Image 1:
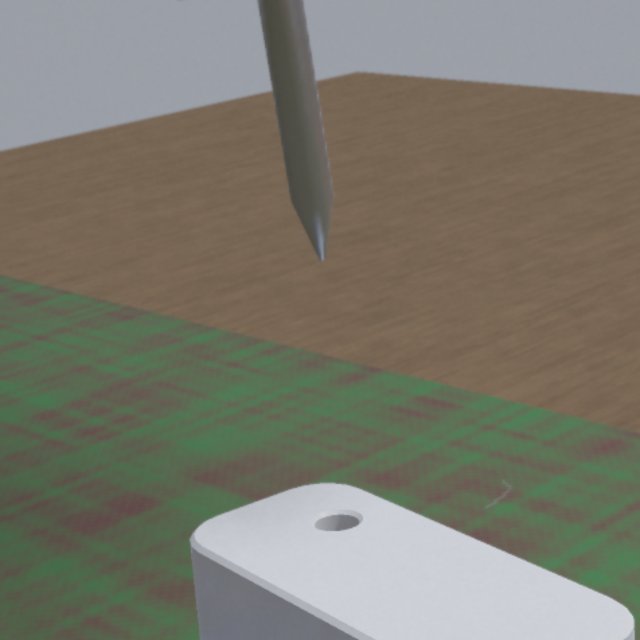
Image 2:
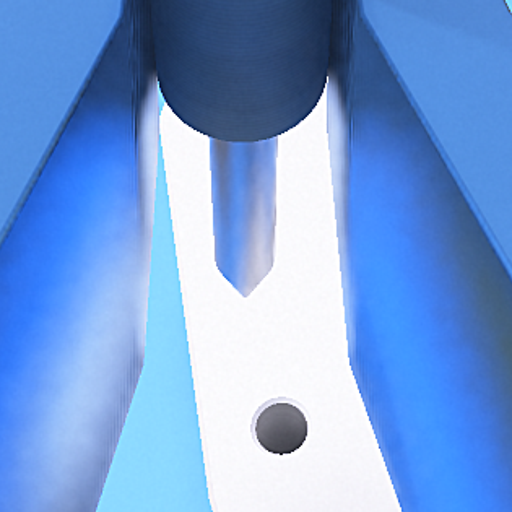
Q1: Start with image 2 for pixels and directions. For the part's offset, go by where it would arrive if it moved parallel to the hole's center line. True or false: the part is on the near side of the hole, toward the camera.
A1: False
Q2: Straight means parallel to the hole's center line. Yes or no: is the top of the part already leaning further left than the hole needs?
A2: no
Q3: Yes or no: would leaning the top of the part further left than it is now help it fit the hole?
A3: yes
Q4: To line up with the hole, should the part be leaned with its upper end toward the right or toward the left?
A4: Its upper end should be leaned toward the left.
